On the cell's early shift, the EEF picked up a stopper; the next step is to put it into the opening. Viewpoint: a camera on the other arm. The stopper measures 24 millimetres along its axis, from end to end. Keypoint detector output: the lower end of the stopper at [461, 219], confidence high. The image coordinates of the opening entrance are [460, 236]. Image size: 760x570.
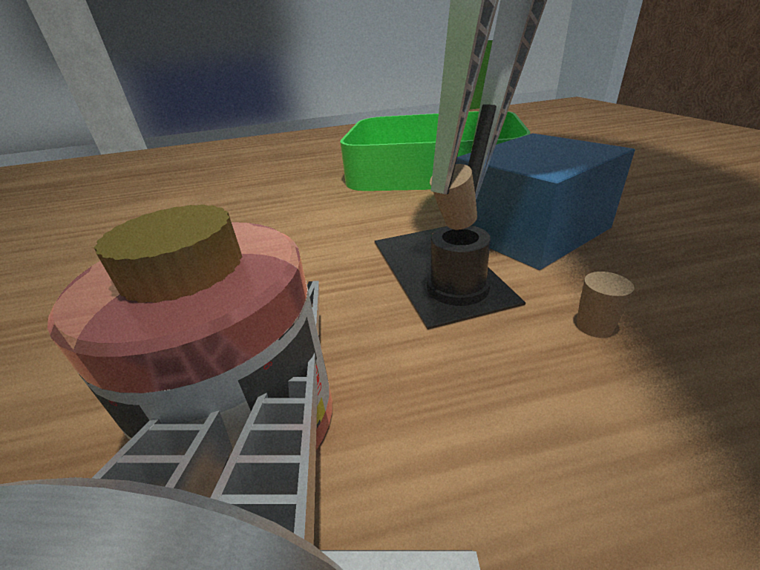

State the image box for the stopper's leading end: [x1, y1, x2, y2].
[445, 208, 477, 229]

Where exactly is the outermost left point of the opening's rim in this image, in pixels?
[442, 236]

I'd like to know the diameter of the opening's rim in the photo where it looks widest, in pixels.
37 px

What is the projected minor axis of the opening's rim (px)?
17 px

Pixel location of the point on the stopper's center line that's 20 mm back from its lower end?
[452, 183]

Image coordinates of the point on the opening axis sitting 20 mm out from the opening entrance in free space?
[462, 197]

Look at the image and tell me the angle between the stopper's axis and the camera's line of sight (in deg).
51.9 degrees

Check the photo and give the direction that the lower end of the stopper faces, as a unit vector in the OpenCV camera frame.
[0.35, 0.65, 0.68]

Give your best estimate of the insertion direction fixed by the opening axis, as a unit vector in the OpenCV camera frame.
[0.07, 0.83, 0.56]

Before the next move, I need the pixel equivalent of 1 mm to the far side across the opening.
0.9

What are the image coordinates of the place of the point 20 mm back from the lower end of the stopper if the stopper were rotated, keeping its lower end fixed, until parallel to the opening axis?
[463, 176]

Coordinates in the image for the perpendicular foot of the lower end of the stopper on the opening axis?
[461, 219]

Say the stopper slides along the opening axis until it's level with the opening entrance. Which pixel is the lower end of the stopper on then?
[460, 236]

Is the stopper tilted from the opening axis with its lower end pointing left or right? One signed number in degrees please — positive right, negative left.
+13.3

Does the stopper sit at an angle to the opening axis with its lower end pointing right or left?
right

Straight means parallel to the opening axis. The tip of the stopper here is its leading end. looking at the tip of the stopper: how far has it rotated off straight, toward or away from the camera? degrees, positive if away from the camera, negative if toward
+15.0°

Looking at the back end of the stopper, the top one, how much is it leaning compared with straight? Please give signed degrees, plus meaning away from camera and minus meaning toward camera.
-15.0°

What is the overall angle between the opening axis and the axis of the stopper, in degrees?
20.0 degrees
